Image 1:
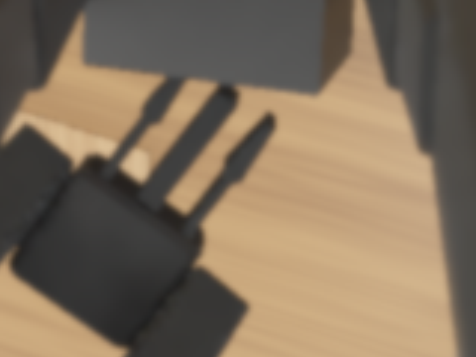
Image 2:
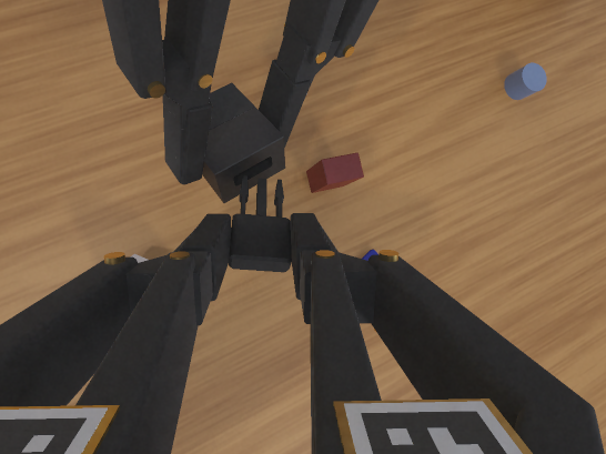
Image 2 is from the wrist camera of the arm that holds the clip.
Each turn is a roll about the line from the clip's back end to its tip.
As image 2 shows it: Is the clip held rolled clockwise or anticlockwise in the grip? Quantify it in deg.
8.6 degrees clockwise
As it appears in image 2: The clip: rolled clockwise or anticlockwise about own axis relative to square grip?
Clockwise
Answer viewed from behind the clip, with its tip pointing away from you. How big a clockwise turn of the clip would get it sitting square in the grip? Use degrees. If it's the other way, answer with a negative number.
-8.6
